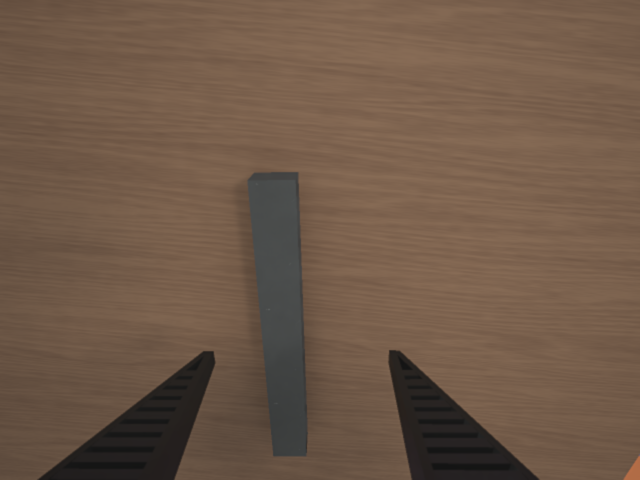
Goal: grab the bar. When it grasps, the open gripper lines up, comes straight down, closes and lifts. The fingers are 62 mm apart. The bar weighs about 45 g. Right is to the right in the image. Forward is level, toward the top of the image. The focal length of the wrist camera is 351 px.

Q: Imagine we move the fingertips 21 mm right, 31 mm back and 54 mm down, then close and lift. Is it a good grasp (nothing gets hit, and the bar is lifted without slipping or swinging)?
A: No.
